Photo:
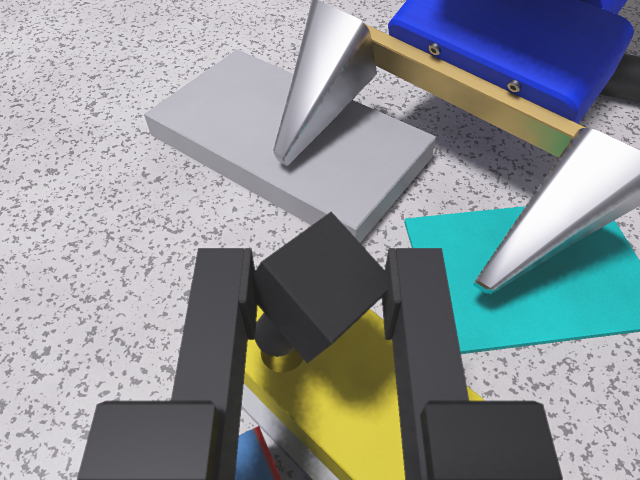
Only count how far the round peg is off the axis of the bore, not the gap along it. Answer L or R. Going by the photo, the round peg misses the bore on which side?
L

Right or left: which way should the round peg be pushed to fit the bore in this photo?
It should be pushed to the right.

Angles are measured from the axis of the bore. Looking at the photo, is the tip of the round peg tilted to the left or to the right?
To the left.

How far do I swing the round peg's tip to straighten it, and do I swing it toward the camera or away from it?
12°, toward the camera

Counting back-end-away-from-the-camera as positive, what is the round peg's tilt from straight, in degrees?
-12 degrees
